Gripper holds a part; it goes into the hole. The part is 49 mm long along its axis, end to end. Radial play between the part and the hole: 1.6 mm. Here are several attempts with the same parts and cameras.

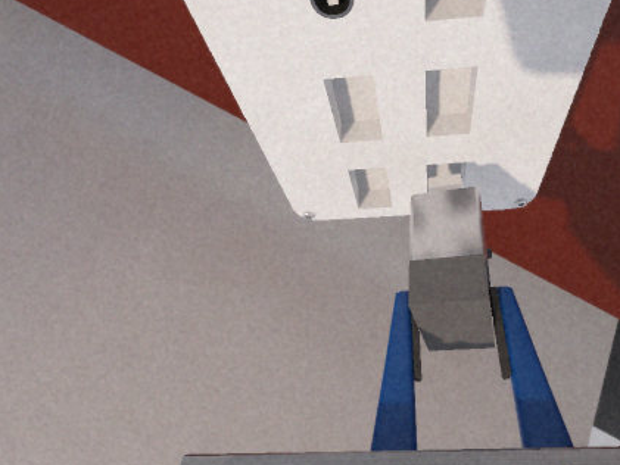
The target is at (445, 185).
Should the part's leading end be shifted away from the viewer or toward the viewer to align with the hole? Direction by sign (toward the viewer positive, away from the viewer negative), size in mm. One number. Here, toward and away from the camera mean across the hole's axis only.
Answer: -9

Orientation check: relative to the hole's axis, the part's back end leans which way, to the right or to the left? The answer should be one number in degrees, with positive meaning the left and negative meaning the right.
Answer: 2

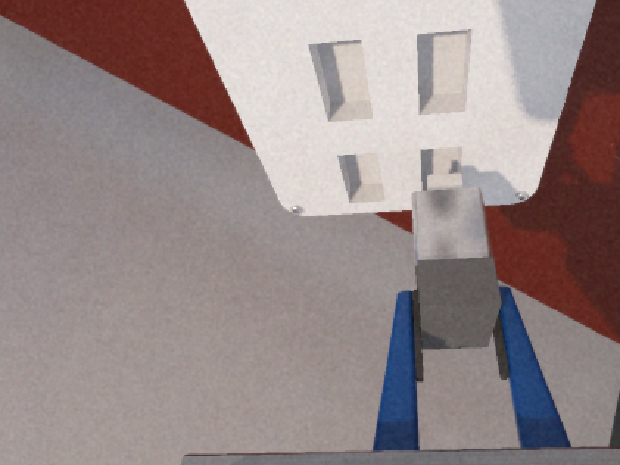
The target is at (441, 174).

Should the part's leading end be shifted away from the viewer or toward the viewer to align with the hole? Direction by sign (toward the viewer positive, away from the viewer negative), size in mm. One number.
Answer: 0

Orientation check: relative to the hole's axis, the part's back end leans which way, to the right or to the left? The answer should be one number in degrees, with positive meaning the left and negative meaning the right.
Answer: 0

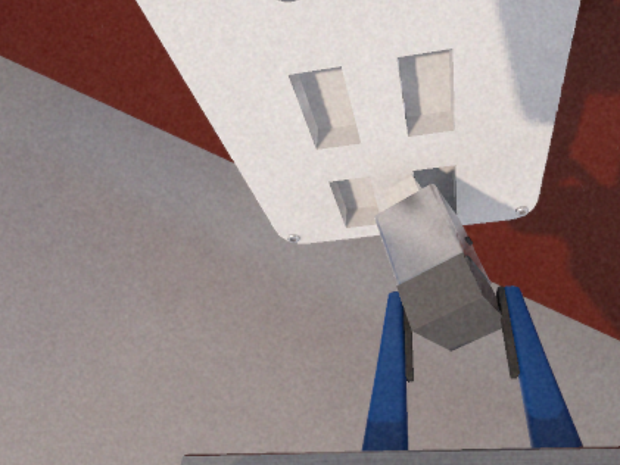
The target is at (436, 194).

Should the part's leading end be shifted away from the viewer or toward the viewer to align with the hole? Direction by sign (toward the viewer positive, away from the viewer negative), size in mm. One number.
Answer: -3

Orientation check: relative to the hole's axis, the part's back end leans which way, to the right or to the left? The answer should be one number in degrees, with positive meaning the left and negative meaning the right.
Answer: -14

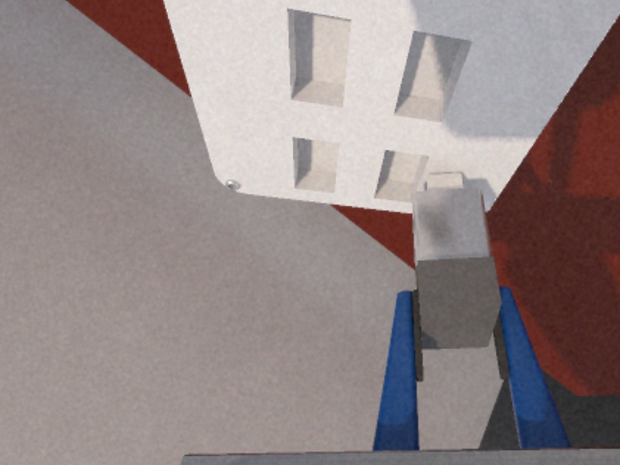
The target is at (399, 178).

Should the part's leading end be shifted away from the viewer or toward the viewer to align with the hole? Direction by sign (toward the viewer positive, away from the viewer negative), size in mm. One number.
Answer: 7

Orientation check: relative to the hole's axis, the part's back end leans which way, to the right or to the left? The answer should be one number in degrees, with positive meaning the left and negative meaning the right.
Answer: -2

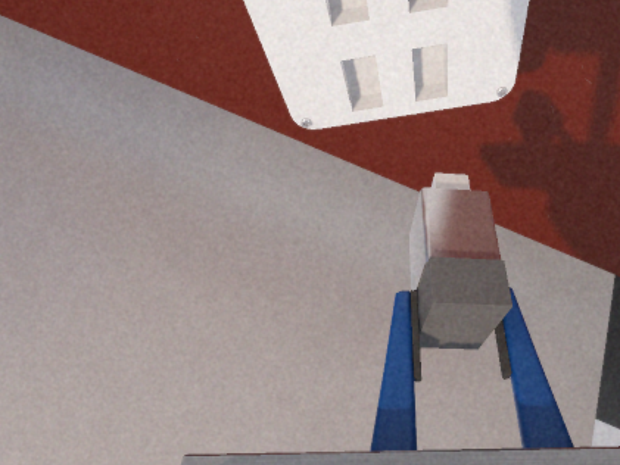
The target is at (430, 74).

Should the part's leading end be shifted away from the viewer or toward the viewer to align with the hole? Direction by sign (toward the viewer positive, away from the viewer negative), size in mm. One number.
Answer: 3

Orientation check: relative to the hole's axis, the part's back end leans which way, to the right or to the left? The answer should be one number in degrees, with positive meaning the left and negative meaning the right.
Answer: 4

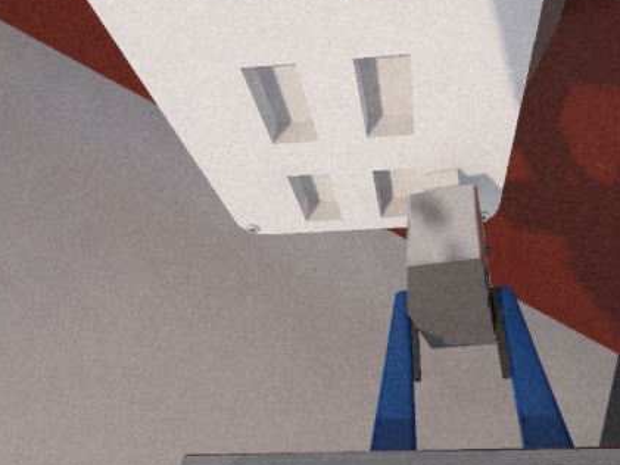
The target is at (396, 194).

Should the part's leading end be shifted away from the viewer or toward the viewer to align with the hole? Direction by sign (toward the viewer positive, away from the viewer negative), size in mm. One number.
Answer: -1

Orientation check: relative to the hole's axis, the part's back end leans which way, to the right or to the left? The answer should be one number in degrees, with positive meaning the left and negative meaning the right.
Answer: 1

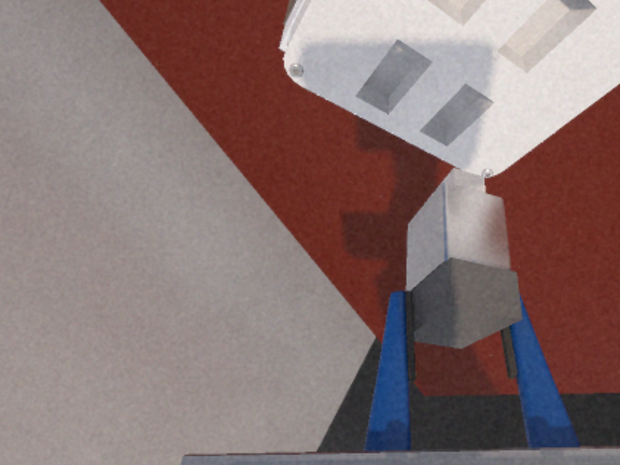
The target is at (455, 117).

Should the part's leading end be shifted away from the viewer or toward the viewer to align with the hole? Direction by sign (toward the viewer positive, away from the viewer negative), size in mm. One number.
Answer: 5

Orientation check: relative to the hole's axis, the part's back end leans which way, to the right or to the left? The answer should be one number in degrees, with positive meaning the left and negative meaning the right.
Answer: 3

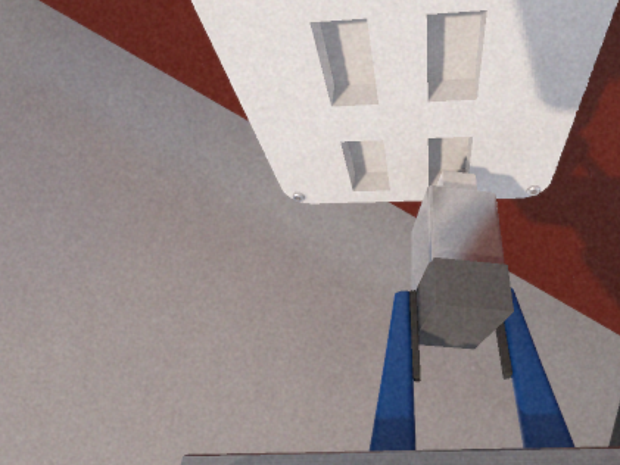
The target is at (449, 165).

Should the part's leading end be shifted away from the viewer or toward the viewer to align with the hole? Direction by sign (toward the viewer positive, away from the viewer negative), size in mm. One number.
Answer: 5

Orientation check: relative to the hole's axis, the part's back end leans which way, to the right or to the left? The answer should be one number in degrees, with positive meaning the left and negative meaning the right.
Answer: 0
